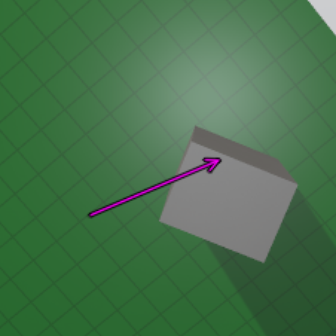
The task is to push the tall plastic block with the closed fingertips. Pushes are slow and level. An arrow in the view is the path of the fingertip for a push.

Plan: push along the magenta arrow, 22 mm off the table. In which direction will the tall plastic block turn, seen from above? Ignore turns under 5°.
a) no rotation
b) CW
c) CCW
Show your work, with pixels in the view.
The push goes from [90, 215] to [218, 160].
In the view, it goes mostly right.
The center of mass is at [225, 186]. Projected to the push's height, it's at [224, 180].
The push's line passes above the center of mass.
Pushing right, above the center of mass, turns it clockwise.
Answer: b
